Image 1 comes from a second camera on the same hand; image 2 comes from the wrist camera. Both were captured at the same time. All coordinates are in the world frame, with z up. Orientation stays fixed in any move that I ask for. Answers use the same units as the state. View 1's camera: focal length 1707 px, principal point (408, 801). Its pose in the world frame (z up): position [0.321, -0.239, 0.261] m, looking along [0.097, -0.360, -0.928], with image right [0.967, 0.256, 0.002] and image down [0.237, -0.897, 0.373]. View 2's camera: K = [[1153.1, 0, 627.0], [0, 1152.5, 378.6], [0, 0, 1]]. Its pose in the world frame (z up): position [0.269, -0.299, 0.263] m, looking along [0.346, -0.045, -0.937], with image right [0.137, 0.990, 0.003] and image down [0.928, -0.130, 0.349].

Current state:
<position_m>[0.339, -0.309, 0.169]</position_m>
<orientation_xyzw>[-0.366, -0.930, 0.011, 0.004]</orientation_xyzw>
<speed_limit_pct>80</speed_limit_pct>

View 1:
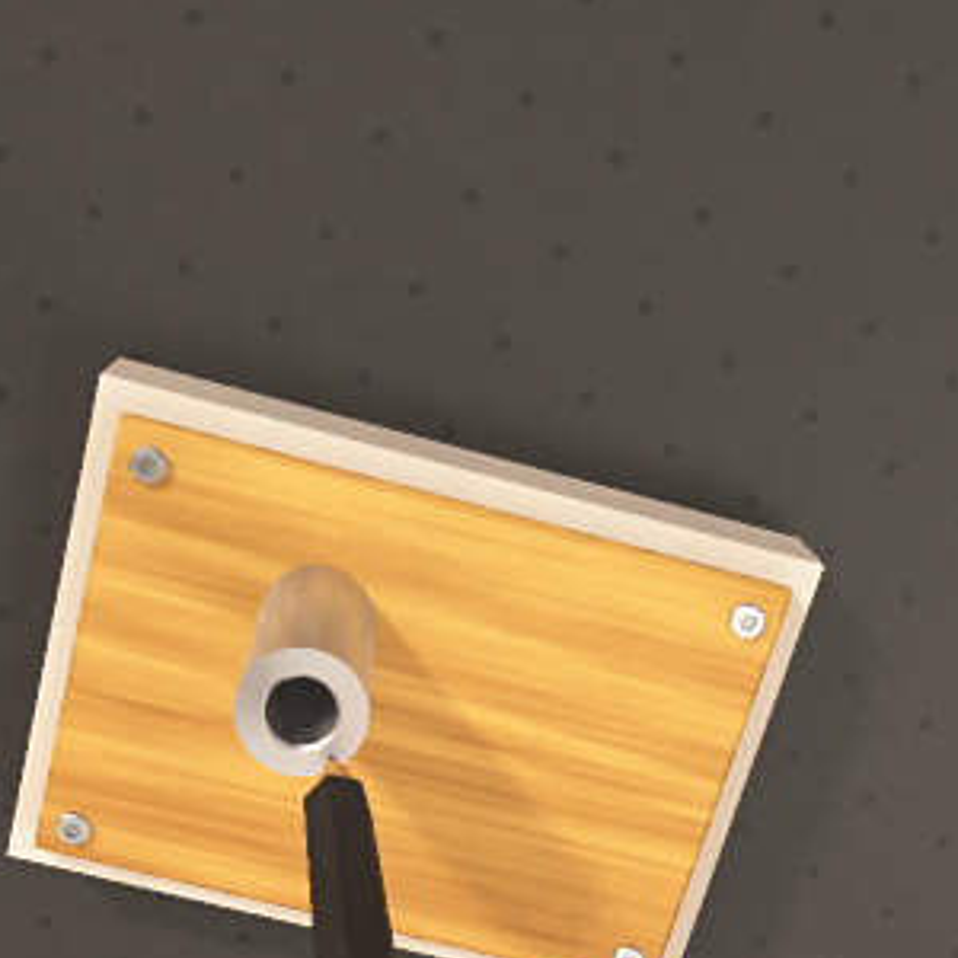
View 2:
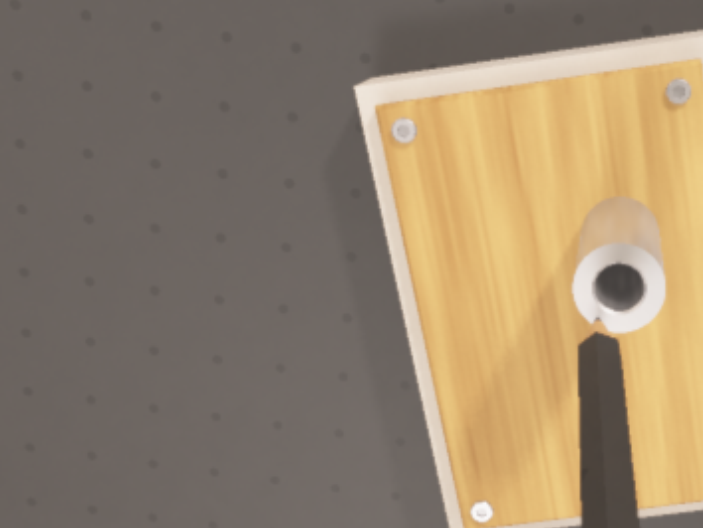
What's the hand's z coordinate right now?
0.169 m
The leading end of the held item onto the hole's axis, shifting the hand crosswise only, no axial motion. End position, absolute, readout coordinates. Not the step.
[0.334, -0.304, 0.169]
